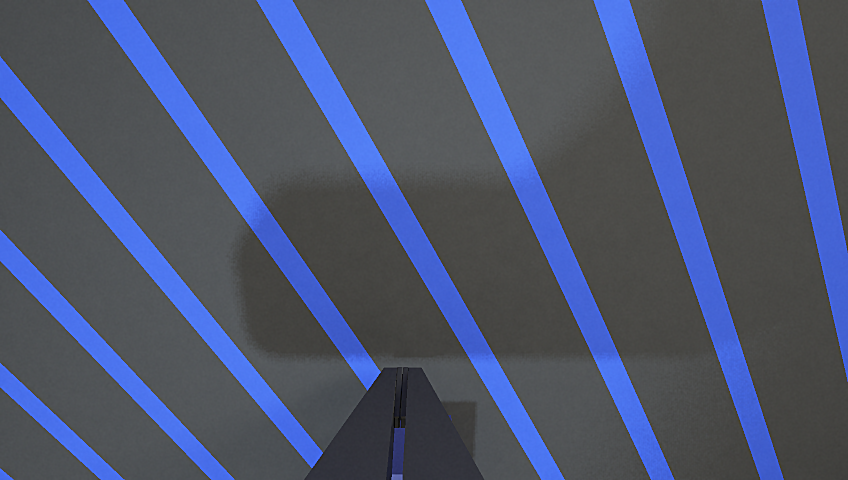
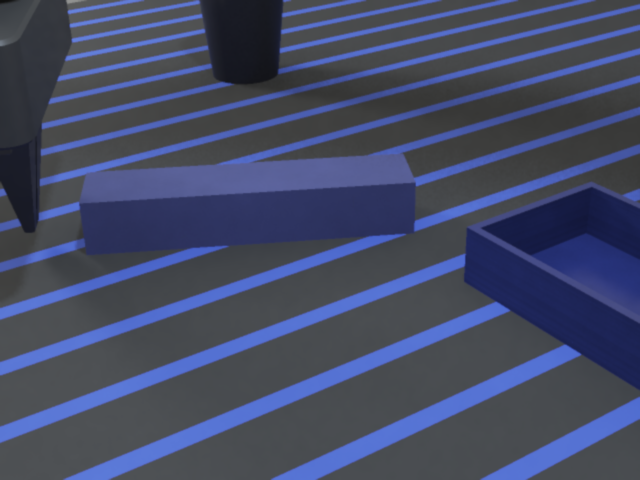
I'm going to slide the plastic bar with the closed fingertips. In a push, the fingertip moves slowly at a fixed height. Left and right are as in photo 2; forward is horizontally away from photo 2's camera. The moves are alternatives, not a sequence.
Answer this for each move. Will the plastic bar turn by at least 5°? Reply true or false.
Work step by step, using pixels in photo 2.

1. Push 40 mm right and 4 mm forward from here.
Center of mass: (249, 202)
Path: (32, 227) to (115, 222)
The line of the push goes through the center of mass.
That leaves almost no lever to turn it.
Answer: false

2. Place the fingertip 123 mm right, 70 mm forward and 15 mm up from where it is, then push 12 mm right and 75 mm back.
Center of mass: (249, 202)
Path: (286, 139) to (307, 199)
Looking along the push, its line passes 26 mm left of the center of mass.
Pushing on the left turns it clockwise.
Answer: true

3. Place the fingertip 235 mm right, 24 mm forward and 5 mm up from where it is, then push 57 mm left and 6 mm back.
Center of mass: (249, 202)
Path: (505, 189) to (393, 196)
Looking along the push, its line passes 1 mm left of the center of mass.
That leaves almost no lever to turn it.
Answer: false

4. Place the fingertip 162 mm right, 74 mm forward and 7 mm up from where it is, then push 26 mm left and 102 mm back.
Center of mass: (249, 202)
Path: (358, 148) to (309, 237)
Looking along the push, its line passes 39 mm left of the center of mass.
Pushing on the left turns it clockwise.
Answer: true

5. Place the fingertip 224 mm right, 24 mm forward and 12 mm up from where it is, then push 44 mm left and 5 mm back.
Center of mass: (249, 202)
Path: (484, 176) to (396, 181)
The line of the push goes through the center of mass.
That leaves almost no lever to turn it.
Answer: false

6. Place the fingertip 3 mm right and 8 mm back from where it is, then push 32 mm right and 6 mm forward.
Center of mass: (249, 202)
Path: (33, 235) to (102, 228)
Looking along the push, its line passes 1 mm right of the center of mass.
That leaves almost no lever to turn it.
Answer: false

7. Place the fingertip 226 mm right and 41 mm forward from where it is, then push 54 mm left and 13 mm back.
Center of mass: (249, 202)
Path: (483, 184) to (381, 196)
Looking along the push, its line passes 1 mm right of the center of mass.
That leaves almost no lever to turn it.
Answer: false

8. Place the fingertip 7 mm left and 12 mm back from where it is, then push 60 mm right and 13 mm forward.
Center of mass: (249, 202)
Path: (11, 239) to (140, 224)
Looking along the push, its line passes 1 mm left of the center of mass.
That leaves almost no lever to turn it.
Answer: false
